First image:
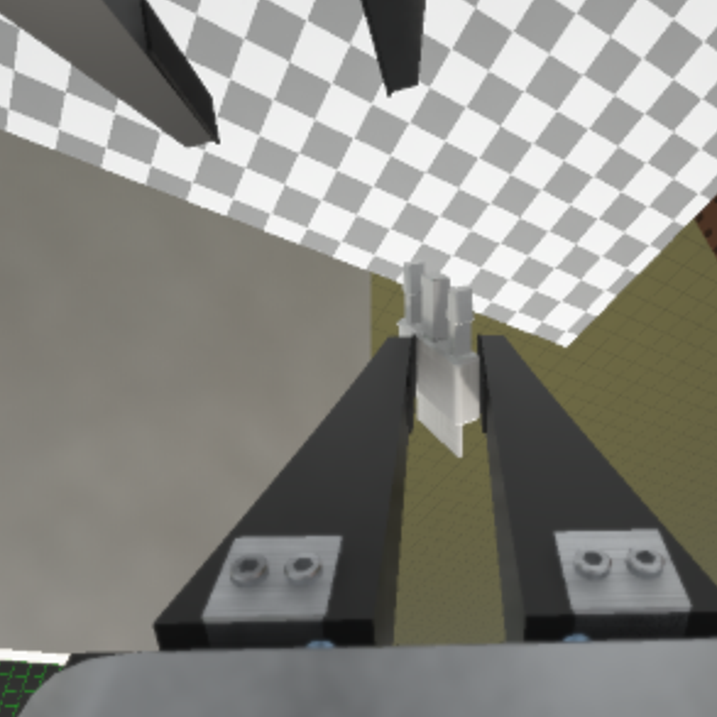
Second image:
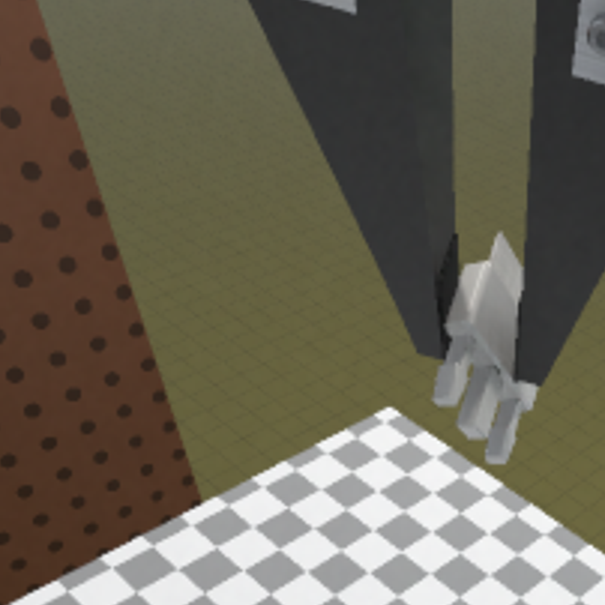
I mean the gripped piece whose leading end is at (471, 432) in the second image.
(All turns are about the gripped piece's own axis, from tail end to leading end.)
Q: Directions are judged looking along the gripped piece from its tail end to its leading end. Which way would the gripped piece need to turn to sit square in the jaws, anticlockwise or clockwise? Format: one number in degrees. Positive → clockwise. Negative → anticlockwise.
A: -30.3
